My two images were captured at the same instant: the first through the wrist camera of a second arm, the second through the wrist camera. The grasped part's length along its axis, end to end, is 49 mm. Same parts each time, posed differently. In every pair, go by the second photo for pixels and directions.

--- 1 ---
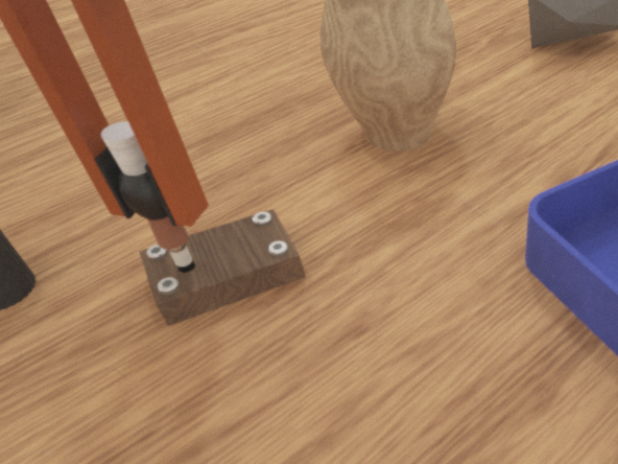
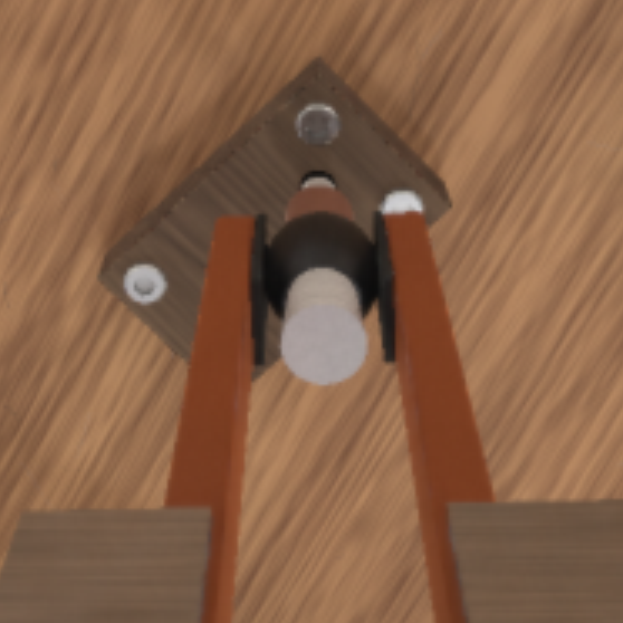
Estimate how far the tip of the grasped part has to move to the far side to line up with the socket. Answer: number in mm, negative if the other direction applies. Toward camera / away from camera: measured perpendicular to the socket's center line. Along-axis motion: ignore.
0.0

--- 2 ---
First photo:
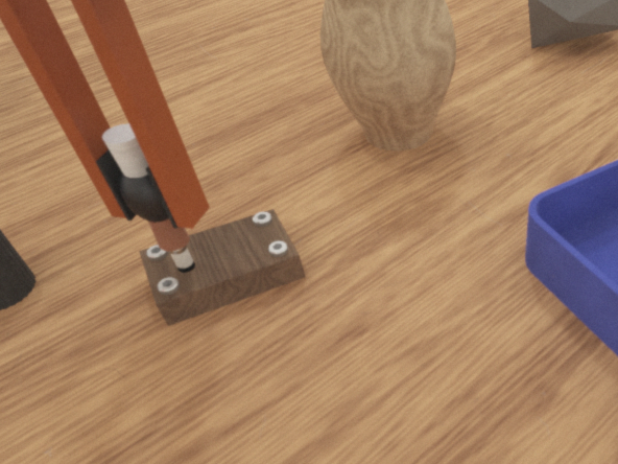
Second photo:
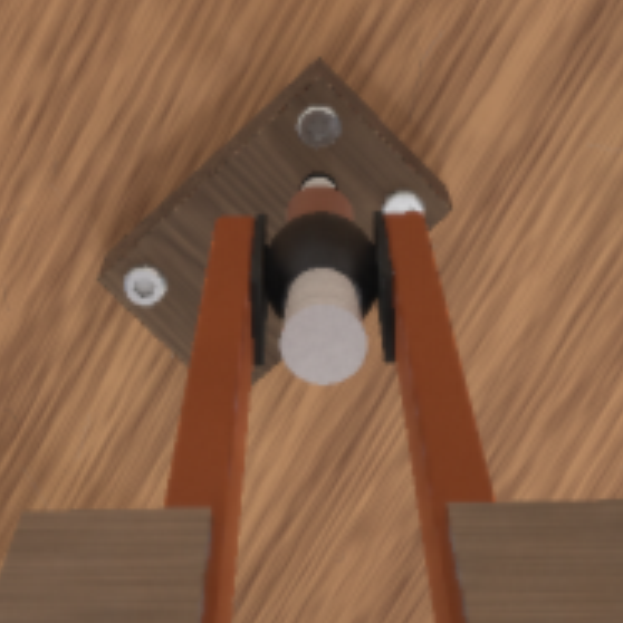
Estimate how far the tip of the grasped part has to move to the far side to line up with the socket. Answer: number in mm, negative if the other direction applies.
0.0

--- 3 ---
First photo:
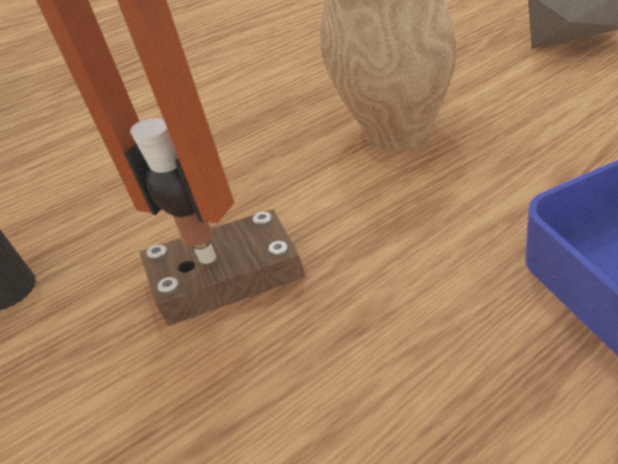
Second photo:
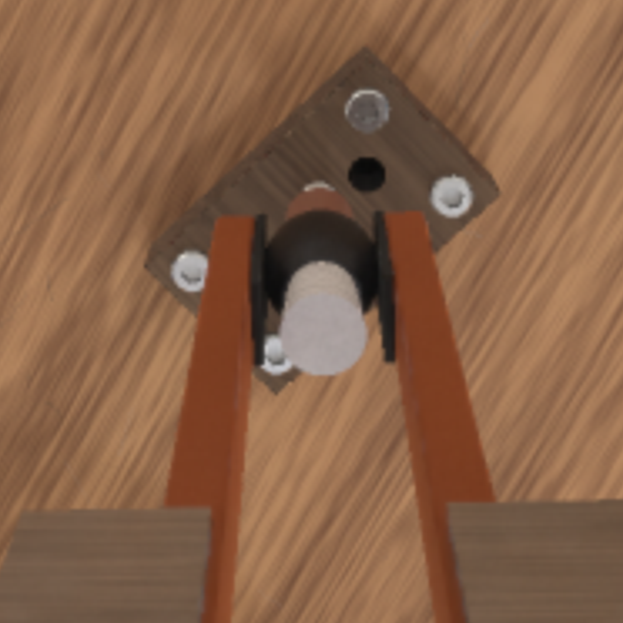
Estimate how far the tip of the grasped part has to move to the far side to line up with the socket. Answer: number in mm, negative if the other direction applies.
-2.3

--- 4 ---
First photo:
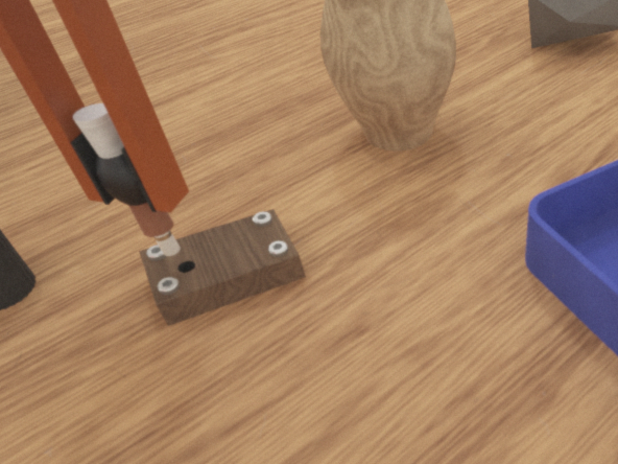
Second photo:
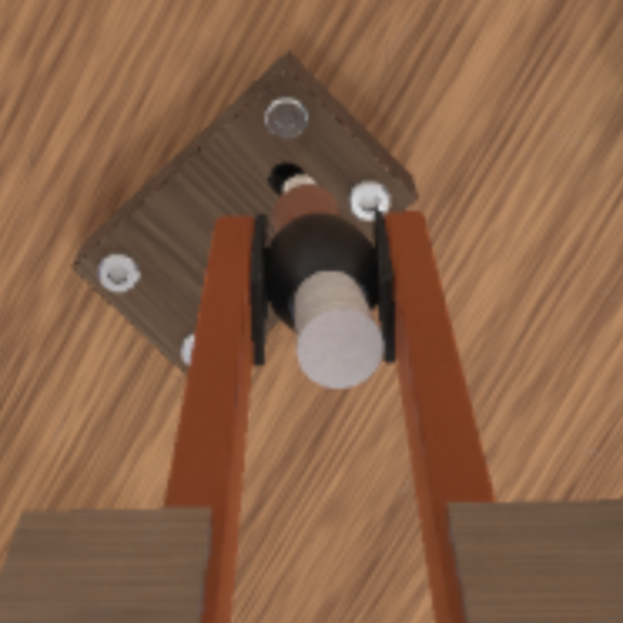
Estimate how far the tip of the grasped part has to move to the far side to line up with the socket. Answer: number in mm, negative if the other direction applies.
0.7

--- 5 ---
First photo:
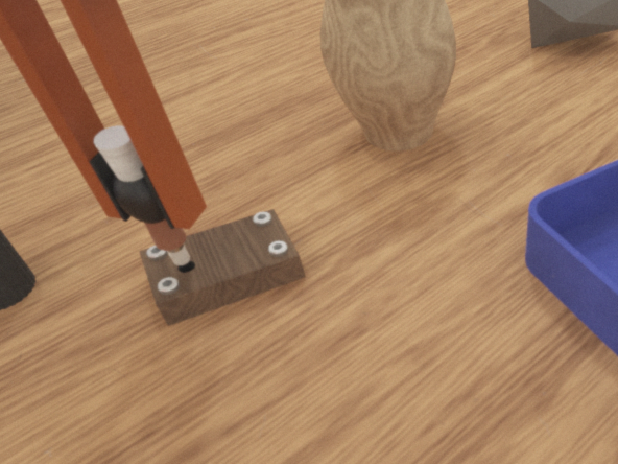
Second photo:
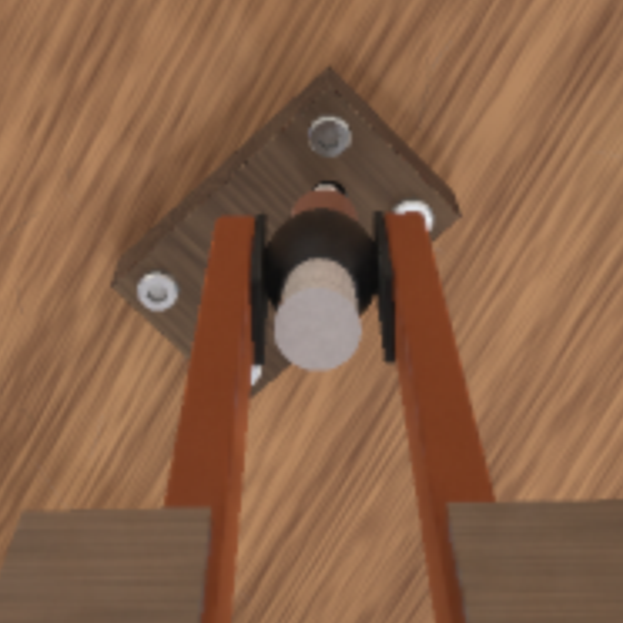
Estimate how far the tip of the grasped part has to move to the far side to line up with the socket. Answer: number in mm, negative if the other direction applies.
1.1

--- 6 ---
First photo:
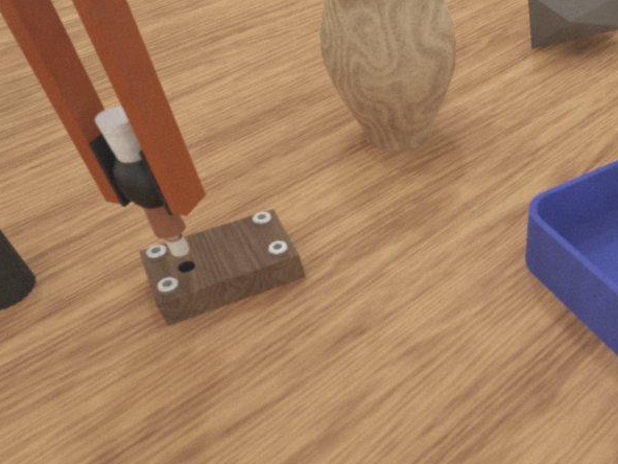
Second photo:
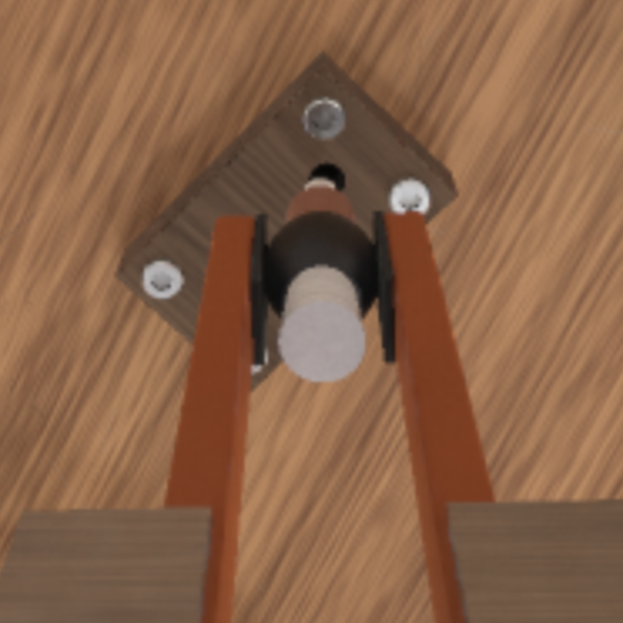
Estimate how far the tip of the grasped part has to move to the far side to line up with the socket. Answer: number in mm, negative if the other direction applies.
0.4
